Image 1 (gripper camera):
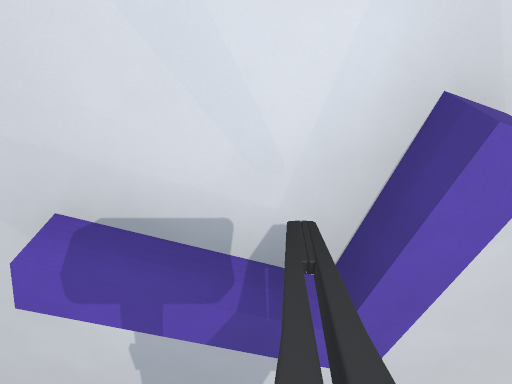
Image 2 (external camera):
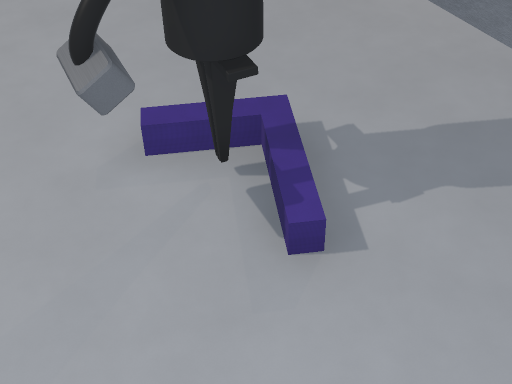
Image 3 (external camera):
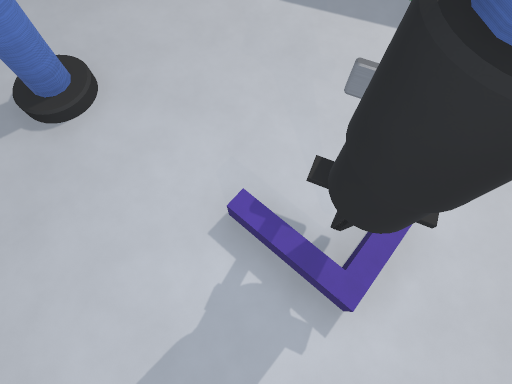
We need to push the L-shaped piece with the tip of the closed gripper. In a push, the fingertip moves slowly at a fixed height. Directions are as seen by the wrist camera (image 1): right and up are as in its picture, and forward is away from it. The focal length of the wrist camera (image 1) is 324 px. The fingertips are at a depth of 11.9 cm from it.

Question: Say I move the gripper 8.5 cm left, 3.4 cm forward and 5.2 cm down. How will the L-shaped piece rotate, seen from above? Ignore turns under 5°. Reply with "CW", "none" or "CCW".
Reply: CCW
